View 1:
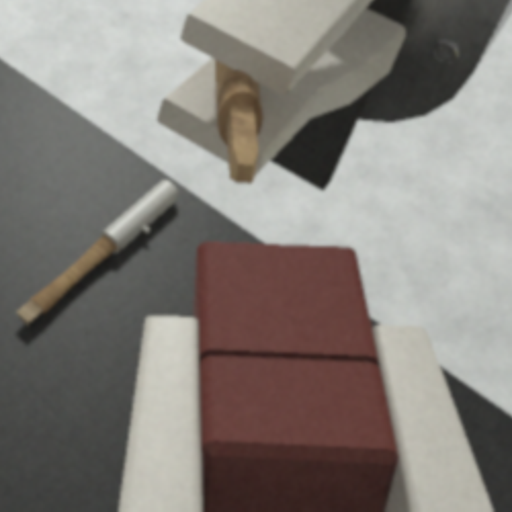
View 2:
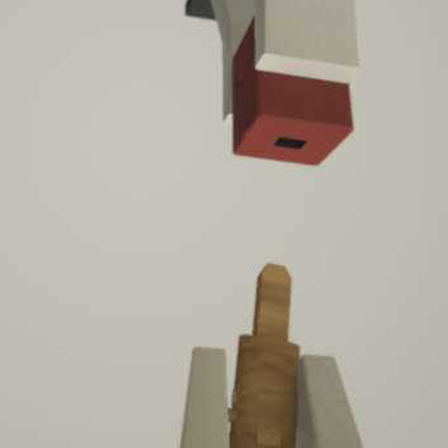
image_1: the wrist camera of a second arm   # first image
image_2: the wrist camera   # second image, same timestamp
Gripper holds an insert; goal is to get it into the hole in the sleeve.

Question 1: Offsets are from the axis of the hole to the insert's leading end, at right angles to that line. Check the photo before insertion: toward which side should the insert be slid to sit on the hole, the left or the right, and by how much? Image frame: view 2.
The right, 3.4 mm
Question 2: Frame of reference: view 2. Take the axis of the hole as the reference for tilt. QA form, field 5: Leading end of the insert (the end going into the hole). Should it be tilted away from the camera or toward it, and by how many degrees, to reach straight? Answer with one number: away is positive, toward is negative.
-3°
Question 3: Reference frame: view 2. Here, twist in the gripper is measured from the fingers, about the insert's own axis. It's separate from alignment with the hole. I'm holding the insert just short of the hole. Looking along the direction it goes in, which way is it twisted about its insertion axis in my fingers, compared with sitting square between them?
Clockwise
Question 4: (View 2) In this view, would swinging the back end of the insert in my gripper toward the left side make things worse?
Yes
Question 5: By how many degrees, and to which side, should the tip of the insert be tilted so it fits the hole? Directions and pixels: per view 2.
5° to the left
